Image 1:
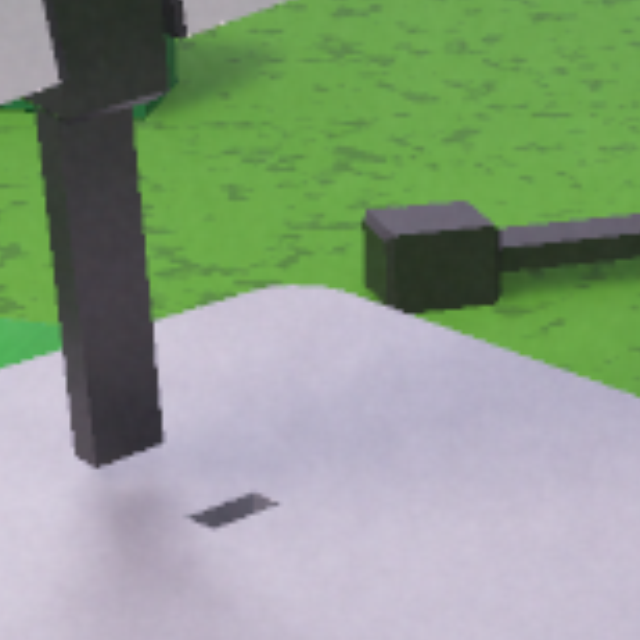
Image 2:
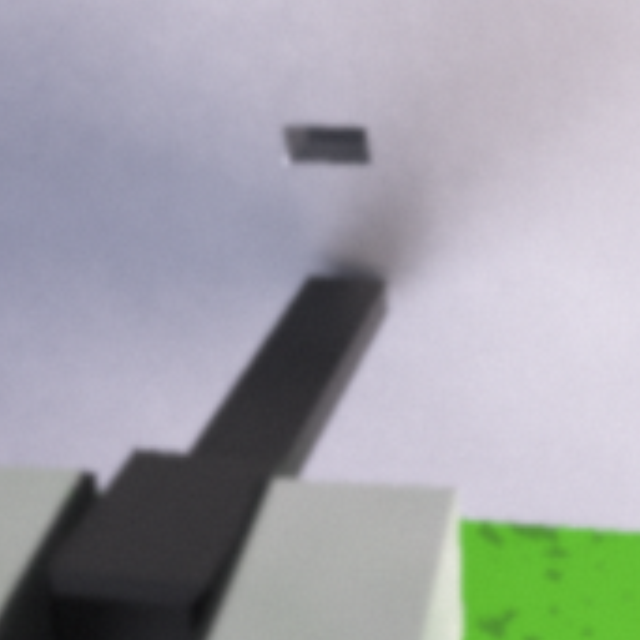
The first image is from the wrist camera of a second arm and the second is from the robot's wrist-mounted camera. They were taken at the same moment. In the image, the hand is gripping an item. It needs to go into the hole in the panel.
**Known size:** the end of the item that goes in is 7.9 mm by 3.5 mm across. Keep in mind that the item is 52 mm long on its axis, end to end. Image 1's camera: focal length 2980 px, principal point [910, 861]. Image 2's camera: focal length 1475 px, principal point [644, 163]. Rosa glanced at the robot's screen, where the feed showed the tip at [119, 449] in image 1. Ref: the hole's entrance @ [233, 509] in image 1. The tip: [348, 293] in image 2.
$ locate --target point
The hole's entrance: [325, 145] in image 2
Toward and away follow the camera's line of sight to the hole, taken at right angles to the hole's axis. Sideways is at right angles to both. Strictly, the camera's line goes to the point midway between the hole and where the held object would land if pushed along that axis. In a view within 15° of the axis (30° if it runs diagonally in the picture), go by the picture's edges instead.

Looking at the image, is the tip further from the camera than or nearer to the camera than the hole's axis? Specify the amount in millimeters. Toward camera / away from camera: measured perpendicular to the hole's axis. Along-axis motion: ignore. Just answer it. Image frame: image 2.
further, 11.1 mm
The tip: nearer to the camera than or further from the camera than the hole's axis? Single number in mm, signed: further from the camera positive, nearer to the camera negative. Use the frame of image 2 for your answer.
11.1
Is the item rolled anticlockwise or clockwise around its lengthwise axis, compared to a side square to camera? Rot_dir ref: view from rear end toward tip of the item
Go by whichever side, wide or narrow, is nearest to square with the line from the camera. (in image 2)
anticlockwise
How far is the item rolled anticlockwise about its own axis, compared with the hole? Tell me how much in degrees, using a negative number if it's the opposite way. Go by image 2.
-5
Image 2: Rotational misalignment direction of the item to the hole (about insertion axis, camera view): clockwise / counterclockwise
clockwise
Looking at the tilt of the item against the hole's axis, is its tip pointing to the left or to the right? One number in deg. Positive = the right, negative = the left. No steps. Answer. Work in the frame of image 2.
-1
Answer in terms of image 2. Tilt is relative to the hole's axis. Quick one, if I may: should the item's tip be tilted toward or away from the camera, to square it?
Toward
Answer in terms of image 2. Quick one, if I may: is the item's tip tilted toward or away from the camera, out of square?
Away
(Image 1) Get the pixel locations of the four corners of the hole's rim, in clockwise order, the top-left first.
[185, 516], [252, 491], [280, 503], [213, 528]
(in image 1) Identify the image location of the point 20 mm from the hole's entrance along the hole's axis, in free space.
[221, 307]
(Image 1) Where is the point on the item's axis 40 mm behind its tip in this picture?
[77, 47]
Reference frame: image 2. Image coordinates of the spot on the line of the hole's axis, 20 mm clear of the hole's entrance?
[237, 247]
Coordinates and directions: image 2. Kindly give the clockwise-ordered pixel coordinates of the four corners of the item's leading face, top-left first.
[308, 274], [387, 281], [388, 313], [310, 306]
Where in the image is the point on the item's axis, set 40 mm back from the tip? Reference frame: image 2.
[194, 546]
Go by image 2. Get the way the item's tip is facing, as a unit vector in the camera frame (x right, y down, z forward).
[0.10, -0.38, 0.92]
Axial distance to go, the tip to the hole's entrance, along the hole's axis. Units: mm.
1.8 mm
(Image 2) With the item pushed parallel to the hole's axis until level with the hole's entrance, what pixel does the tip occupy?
[354, 284]
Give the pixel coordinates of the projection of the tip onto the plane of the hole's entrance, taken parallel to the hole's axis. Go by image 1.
[121, 466]
